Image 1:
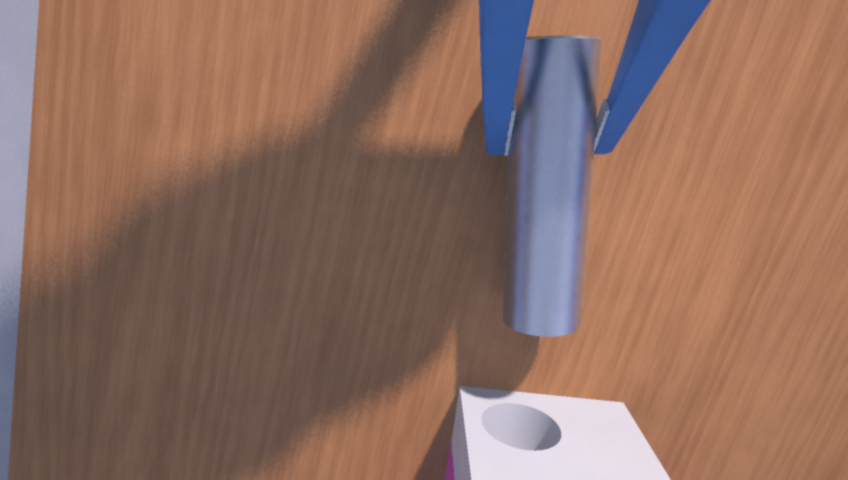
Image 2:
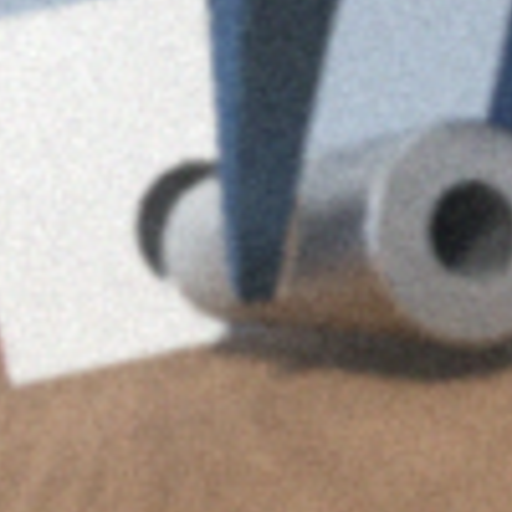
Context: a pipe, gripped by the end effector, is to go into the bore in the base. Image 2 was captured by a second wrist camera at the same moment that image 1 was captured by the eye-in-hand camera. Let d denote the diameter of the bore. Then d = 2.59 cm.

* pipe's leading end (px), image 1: [541, 320]
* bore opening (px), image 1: [521, 425]
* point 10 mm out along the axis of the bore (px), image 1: [526, 398]
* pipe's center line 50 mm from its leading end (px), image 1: [549, 160]
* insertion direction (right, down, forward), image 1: [-0.12, 0.95, 0.27]
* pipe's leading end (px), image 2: [236, 249]
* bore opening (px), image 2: [203, 227]
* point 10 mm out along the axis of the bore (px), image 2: [212, 226]
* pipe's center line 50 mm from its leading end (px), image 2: [354, 239]
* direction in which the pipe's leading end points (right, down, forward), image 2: [-0.19, -0.13, 0.97]
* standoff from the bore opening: 35.4 mm
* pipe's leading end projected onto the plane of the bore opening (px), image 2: [201, 250]
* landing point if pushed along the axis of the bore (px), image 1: [522, 418]
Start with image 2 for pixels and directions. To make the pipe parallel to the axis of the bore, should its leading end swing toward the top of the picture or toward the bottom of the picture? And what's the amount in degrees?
up, 1°
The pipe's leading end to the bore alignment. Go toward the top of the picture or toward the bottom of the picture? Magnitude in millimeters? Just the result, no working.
up, 4.3 mm
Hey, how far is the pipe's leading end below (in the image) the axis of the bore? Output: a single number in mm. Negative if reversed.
4.3
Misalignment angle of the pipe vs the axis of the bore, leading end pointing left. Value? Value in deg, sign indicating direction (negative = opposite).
7
